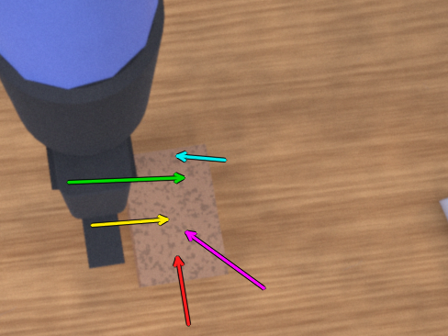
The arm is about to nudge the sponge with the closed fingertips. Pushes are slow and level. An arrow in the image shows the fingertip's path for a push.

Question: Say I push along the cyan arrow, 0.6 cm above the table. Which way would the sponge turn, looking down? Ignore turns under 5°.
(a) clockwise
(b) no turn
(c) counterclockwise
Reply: c
